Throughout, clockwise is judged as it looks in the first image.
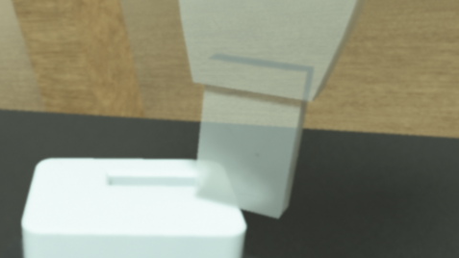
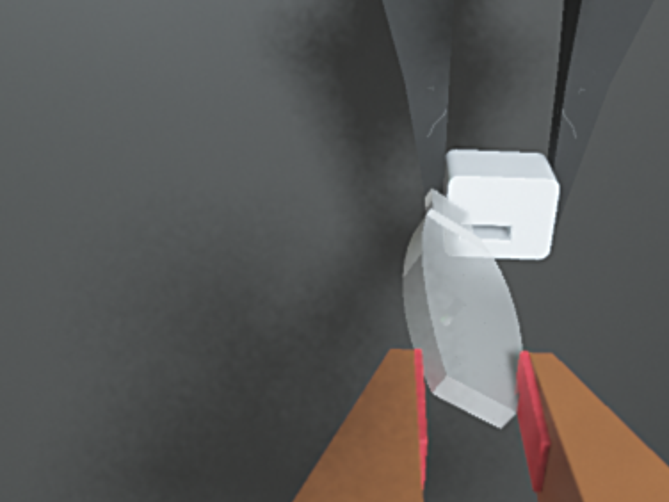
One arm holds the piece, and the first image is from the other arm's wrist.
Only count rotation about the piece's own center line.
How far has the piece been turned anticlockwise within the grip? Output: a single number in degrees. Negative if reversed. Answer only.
-31
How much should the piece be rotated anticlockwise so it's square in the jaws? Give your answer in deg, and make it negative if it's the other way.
+31
